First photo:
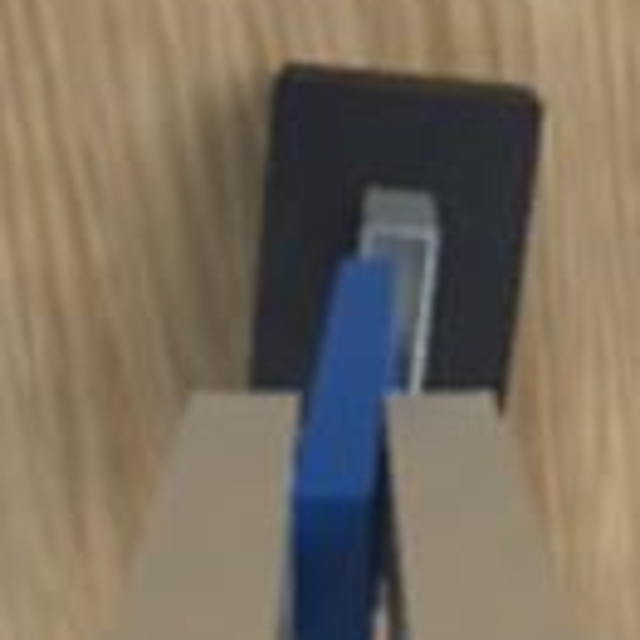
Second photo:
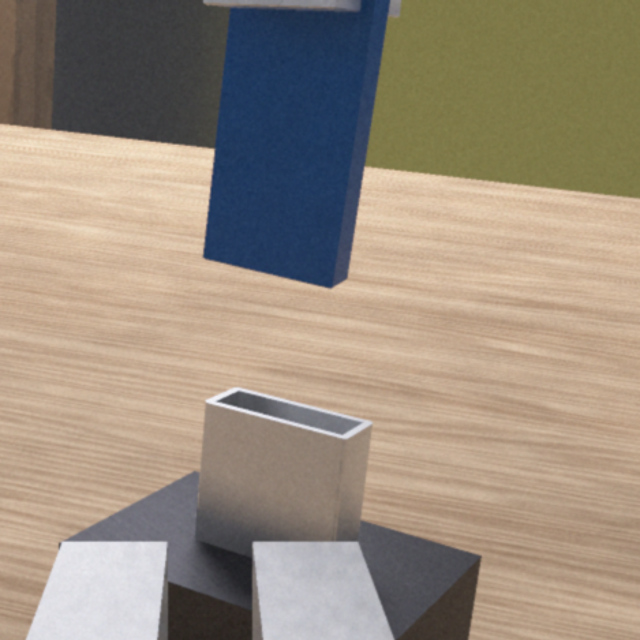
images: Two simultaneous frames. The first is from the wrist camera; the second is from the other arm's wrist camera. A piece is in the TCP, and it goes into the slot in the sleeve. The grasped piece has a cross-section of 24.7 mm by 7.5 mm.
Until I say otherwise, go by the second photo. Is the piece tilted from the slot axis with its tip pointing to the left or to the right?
left
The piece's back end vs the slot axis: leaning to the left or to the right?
right
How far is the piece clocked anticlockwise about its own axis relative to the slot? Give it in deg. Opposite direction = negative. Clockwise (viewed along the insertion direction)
+5
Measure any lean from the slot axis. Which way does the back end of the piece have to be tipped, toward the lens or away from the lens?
Away from the lens
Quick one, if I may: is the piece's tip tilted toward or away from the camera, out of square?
Away
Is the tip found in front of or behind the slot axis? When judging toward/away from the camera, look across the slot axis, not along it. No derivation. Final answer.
in front
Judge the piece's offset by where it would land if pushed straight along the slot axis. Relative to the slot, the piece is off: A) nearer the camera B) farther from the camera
A
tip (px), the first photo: x=369, y=341
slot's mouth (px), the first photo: x=391, y=314
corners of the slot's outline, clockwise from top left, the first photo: x=371, y=232, x=428, y=238, x=410, y=393, x=355, y=387
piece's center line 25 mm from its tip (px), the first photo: x=359, y=415
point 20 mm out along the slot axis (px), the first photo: x=391, y=354
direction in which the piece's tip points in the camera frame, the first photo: [0.07, -0.29, 0.95]
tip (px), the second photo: x=274, y=269
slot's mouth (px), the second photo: x=288, y=411
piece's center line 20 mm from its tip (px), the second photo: x=289, y=157
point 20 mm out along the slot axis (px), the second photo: x=299, y=306
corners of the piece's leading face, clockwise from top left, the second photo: x=202, y=259, x=220, y=251, x=347, y=280, x=332, y=289
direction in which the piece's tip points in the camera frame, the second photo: [-0.11, 0.93, 0.36]
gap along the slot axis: 27 mm
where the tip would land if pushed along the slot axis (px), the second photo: x=260, y=411
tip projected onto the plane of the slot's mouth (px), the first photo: x=371, y=289
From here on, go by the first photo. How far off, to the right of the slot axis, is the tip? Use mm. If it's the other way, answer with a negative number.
-3
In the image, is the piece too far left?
Yes
